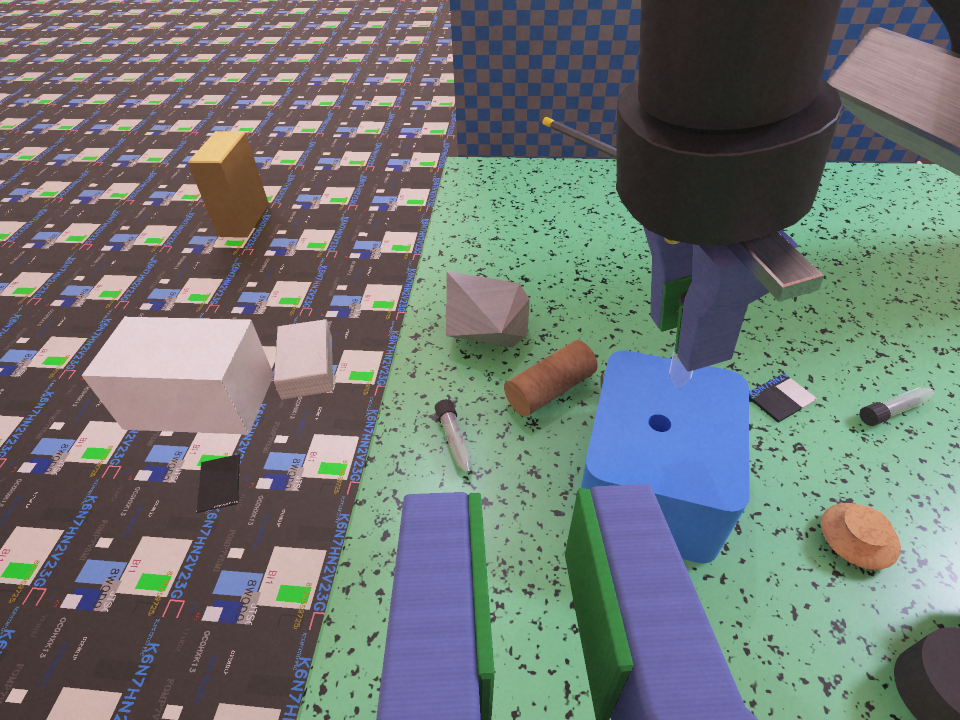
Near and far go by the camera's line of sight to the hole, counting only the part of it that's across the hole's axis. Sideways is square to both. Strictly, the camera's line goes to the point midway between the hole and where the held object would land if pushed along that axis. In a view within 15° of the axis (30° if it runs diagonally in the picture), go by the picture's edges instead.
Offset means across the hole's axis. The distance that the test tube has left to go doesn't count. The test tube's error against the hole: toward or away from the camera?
Toward

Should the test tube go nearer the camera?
No

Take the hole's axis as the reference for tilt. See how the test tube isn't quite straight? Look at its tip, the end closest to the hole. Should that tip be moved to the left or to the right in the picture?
Left

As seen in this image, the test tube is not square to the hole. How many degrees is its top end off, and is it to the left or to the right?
4 degrees, to the left

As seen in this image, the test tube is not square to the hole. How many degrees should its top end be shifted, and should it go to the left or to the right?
4 degrees, to the right

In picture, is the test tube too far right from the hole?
Yes

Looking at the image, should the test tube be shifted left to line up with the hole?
Yes

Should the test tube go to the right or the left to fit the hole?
It should go to the left.
